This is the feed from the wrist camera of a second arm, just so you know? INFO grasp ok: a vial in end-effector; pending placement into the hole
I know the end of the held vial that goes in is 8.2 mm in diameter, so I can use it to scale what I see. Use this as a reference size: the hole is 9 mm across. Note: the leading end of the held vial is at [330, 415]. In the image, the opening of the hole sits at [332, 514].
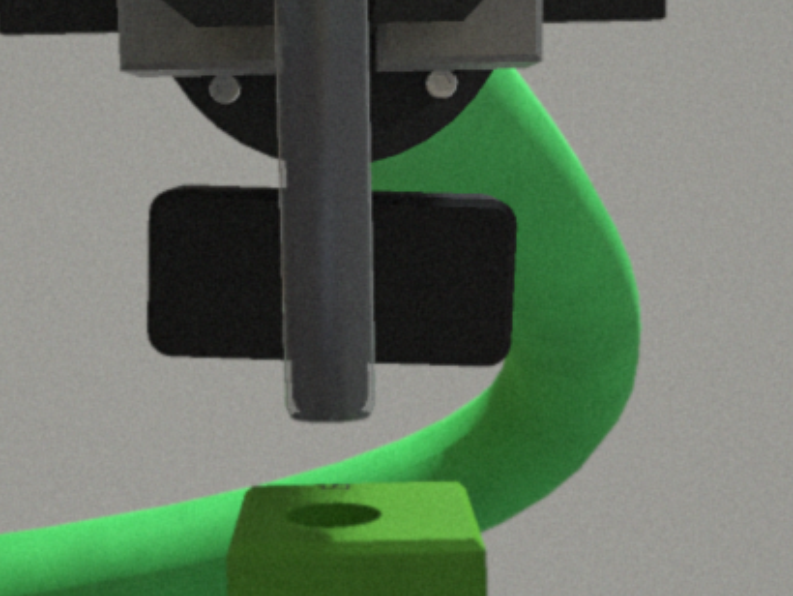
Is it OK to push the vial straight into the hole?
Yes. It's lined up and straight, so guide it straight in.

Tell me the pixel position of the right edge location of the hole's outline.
[381, 513]

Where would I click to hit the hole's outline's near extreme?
[333, 527]

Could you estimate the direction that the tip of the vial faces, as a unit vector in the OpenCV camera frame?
[0.02, 0.99, 0.13]

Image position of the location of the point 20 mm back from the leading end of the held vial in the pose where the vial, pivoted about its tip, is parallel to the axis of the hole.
[325, 195]

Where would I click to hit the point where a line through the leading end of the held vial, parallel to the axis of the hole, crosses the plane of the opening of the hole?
[332, 514]
